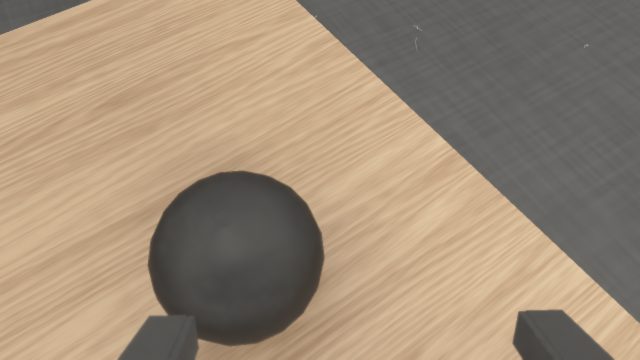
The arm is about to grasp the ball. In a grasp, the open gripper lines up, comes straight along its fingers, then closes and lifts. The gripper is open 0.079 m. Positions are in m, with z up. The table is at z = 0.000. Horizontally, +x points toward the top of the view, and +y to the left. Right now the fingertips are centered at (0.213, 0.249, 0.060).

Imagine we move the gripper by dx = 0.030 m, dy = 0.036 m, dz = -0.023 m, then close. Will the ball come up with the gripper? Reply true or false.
true
